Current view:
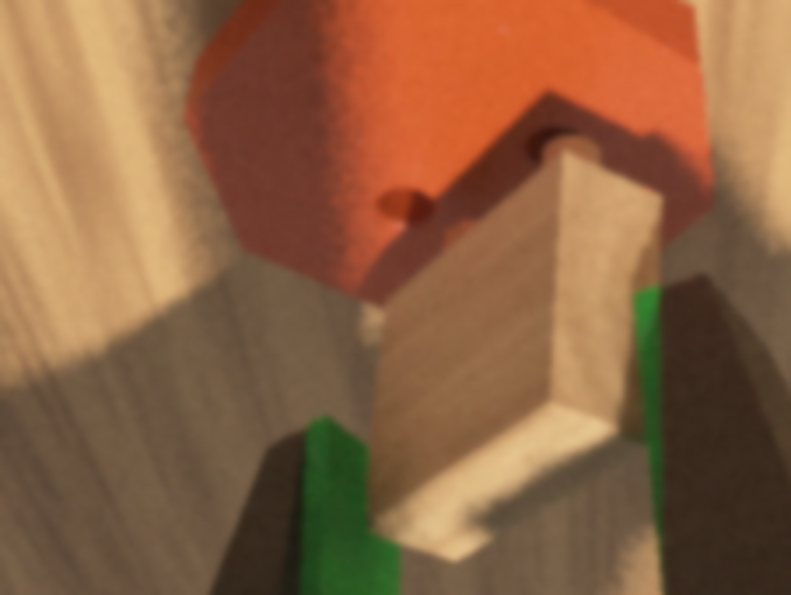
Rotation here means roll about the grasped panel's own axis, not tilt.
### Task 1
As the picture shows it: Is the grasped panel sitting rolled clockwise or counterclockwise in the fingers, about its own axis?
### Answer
counterclockwise

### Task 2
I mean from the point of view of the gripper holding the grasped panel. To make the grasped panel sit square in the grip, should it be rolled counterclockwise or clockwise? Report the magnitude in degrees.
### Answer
clockwise, 25°

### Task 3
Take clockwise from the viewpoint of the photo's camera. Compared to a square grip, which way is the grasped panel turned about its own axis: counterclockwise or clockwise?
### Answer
counterclockwise
